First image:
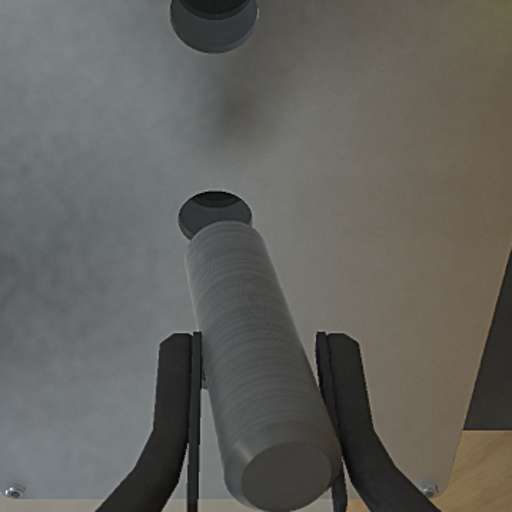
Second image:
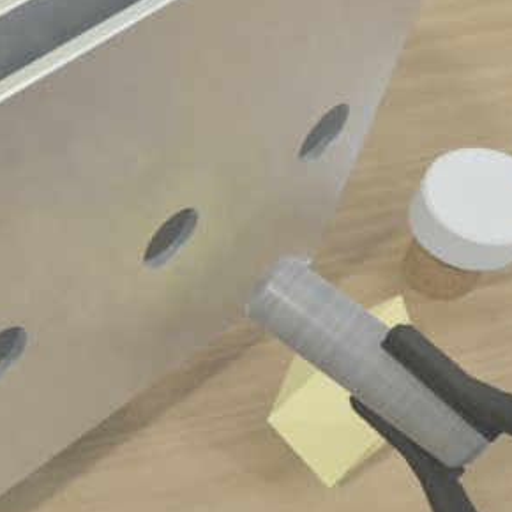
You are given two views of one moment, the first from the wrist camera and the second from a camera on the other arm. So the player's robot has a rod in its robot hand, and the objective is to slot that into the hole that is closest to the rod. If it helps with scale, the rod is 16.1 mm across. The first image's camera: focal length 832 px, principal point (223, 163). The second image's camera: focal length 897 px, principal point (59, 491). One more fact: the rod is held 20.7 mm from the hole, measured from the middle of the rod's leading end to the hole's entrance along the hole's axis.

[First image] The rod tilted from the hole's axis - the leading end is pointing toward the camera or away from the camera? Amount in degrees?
12° away
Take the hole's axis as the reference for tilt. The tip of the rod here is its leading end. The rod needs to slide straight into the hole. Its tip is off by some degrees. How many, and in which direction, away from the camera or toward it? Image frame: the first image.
12 degrees, away from the camera.
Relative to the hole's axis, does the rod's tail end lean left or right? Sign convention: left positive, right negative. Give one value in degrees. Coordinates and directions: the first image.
-8
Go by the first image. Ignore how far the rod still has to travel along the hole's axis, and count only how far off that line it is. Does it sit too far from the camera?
No.
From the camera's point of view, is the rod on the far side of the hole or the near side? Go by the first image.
The near side
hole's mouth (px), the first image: (215, 220)
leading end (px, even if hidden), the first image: (224, 252)
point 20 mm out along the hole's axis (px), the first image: (214, 283)
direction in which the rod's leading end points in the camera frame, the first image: [-0.13, -0.40, 0.91]
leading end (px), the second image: (262, 281)
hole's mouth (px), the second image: (171, 238)
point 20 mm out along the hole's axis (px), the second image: (232, 295)
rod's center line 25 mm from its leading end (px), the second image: (353, 348)
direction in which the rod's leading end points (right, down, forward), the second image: [-0.77, -0.62, 0.12]
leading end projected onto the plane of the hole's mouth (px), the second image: (199, 224)
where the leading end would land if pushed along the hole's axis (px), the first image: (224, 187)
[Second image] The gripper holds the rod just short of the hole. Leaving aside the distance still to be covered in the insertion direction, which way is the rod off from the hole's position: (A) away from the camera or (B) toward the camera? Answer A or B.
A
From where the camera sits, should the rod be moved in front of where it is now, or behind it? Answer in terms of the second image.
in front
